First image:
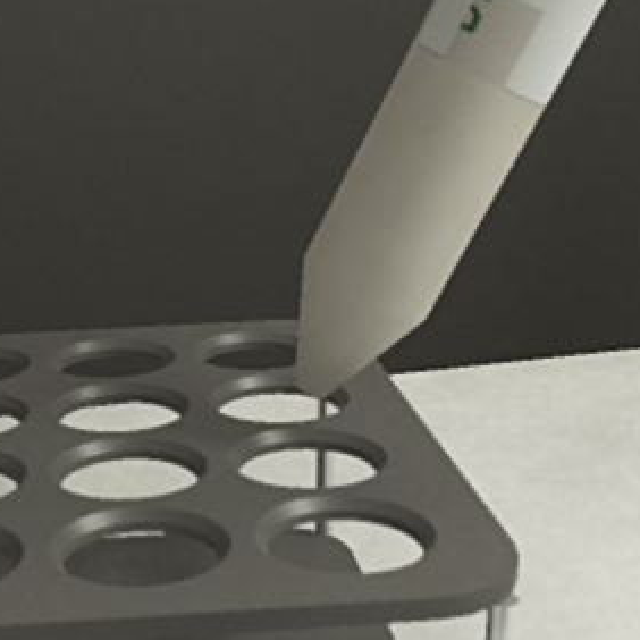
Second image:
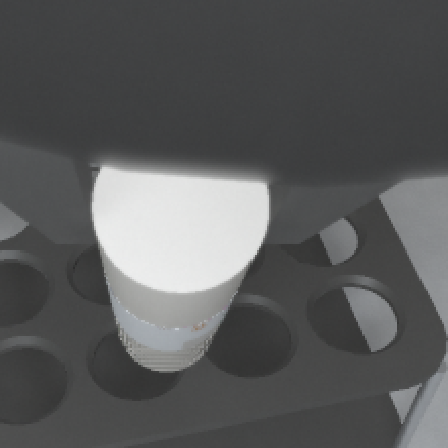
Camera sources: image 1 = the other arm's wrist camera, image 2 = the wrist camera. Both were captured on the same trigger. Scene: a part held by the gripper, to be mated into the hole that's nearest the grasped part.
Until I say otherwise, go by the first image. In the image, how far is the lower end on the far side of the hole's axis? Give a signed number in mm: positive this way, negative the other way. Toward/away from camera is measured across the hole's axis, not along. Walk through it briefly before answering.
The first image: lower end at (309, 389), hole at (307, 456)
The second image: lower end at (164, 336), hole at (137, 356)
Let g be the gap along the axis, d the offset away from the first image's camera, and s the offset to the right in the first image
s ≈ 0.3 mm
In the first image it looks 13.4 mm out along the axis: 0.93 g + 0.37 d = 13.4
In the second image it looks 8.4 mm across the axis (right is positive): 1.0 d = 8.4
Solving: g = 11.1 mm, d = 8.4 mm
So: 8.4

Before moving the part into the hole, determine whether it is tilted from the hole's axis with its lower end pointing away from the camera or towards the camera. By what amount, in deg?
1° away

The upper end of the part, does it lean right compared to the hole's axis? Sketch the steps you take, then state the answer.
Lower end at (309, 389)
50 mm back along its center line: (432, 161)
If it were straight, that would be at (313, 135)
The difference has a component of 119.1 px right
At about 5.45 px/mm, that's 119.1 / 5.45 = 21.9 mm
Its upper end leans asin(21.9 / 50) = 26° that way, so its lower end points left
So: yes

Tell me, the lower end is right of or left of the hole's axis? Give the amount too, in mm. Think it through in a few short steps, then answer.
Lower end at (309, 389), hole at (307, 456)
Gap along the axis ≈ 11.1 mm
Pushed straight in, it lands at (309, 440)
Its miss has a component of 1.5 px right
Scale that way ≈ 5.0 px/mm
Offset = 1.5 / 5.0 = 0.3 mm
So: 0.3 mm right
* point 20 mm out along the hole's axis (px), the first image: (308, 359)
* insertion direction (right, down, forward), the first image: [0.03, 0.92, 0.39]
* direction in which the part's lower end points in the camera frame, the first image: [-0.40, 0.82, 0.41]
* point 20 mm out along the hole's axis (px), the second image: (135, 318)
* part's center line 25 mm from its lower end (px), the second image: (166, 322)
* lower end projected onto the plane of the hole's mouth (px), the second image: (164, 356)
